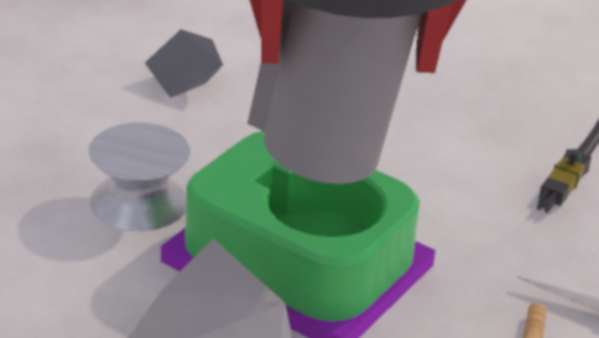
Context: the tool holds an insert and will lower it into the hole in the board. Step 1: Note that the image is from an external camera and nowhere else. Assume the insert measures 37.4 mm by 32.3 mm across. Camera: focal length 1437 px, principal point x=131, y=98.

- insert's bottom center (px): x=321, y=147
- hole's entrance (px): x=325, y=199
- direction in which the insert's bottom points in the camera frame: [-0.14, 0.83, 0.55]
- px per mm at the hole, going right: 3.4
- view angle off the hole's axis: 54°
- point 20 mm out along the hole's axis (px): x=330, y=143
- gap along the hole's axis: 29.6 mm
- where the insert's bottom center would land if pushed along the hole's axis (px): x=313, y=232
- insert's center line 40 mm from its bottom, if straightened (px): x=332, y=21

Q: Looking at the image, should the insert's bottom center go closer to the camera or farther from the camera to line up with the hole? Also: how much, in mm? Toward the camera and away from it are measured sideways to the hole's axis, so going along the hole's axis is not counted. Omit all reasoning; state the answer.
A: farther, 16.9 mm

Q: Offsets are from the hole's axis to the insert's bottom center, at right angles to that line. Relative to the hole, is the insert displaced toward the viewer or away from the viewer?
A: Toward the viewer

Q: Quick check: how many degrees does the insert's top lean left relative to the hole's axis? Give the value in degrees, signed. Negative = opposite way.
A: -8

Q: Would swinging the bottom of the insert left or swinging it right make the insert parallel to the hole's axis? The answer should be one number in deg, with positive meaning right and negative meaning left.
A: 8

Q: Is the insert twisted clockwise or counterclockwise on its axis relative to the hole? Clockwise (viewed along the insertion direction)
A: counterclockwise

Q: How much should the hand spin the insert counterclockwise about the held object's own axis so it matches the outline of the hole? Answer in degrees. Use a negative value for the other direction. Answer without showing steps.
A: -8
